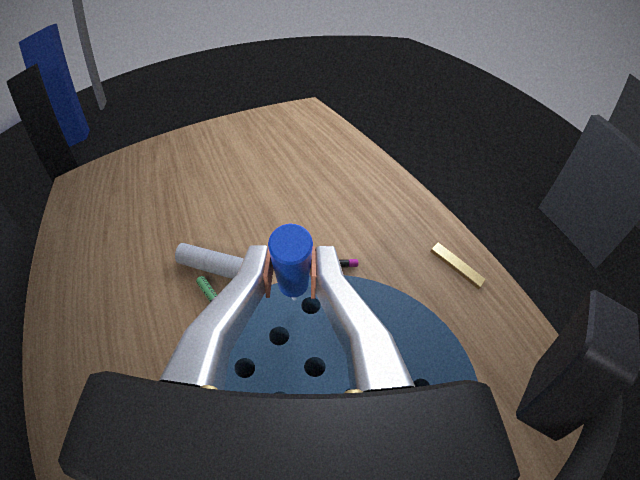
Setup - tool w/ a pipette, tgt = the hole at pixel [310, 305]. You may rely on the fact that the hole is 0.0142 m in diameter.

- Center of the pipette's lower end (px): (294, 299)
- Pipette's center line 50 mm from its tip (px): (292, 279)
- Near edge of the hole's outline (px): (311, 314)
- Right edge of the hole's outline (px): (320, 305)
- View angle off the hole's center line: 27.1 degrees
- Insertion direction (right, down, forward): [-0.05, 0.64, 0.76]
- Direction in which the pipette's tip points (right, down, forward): [-0.07, 0.41, 0.91]
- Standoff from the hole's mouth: 9.0 mm
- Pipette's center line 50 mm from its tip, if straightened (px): (292, 256)
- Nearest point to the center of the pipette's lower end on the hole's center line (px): (311, 299)
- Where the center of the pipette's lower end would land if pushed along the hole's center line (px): (294, 304)

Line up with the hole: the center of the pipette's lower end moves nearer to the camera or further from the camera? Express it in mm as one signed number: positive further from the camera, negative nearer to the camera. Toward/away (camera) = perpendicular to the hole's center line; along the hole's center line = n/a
-0.5

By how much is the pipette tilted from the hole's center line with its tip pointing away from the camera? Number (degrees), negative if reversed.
+16.0

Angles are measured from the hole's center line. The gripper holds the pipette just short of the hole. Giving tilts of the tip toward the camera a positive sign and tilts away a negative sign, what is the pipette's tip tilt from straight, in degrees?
-16.0°
